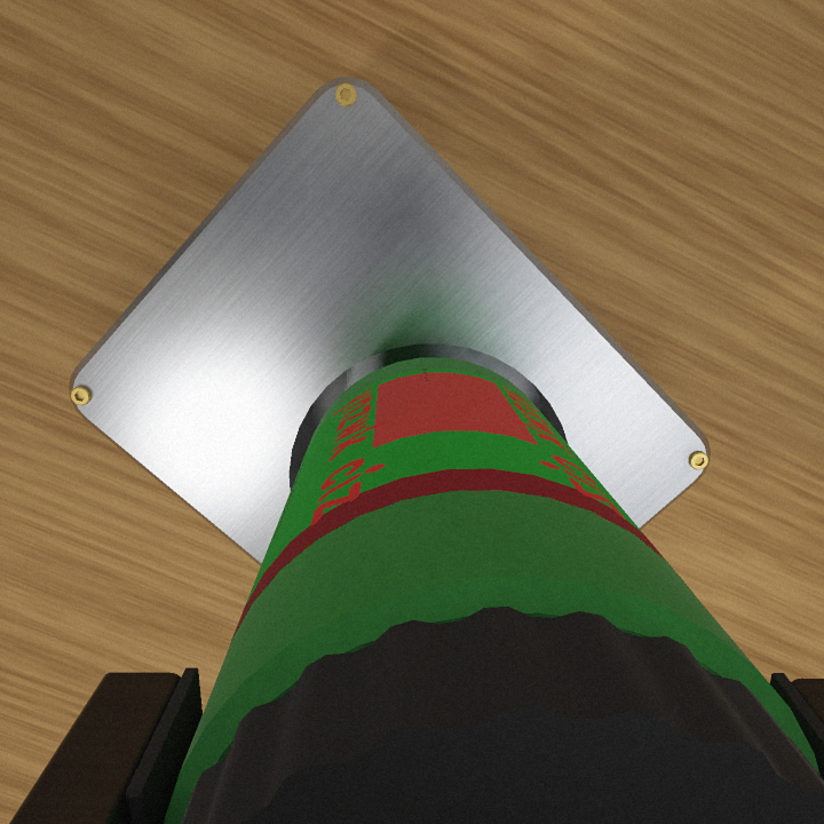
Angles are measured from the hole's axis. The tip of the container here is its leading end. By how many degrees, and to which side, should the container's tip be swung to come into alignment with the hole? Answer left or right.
2 degrees, right
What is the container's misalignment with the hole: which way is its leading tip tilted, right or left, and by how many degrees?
Left, 2 degrees
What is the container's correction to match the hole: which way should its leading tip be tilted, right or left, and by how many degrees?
Right, 2 degrees
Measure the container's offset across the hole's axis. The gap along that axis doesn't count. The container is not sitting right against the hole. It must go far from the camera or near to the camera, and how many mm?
Far from the camera, by 3.3 mm.
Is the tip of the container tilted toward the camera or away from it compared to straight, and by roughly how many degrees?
Away from the camera, 2°
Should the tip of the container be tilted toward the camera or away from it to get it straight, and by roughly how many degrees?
Toward the camera, 2°
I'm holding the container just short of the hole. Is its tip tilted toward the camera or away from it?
Away from the camera.
